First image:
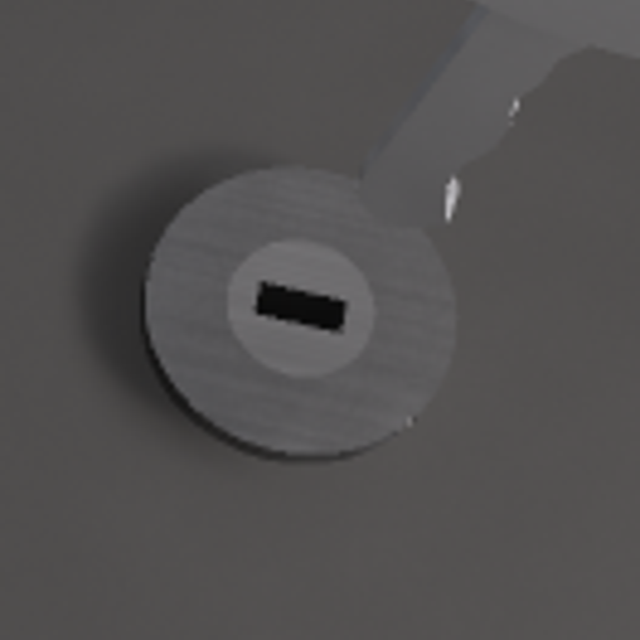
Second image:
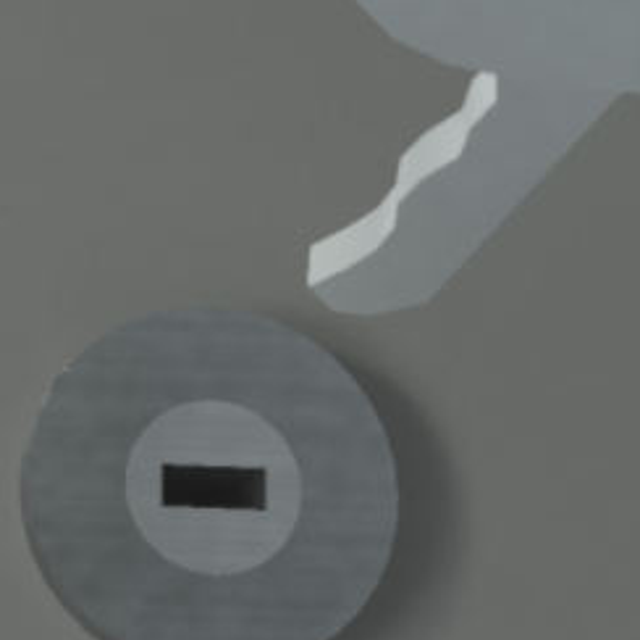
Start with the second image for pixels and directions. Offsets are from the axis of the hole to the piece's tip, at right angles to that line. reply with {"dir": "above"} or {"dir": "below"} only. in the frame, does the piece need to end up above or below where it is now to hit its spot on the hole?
{"dir": "below"}
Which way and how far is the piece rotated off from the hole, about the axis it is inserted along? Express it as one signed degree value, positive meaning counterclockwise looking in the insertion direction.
-6°
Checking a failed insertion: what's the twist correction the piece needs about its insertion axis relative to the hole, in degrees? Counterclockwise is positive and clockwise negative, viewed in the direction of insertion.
6°
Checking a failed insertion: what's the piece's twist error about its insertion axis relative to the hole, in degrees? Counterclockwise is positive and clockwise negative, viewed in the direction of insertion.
-6°
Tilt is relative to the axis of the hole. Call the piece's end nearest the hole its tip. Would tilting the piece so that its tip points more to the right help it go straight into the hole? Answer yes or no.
no
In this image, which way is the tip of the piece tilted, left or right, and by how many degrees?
Right, 2 degrees
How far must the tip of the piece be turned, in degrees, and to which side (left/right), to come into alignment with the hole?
2 degrees, left
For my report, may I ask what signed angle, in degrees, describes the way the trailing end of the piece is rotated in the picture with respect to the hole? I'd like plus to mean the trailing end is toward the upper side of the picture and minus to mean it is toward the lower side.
+3°
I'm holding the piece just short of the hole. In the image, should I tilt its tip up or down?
Up
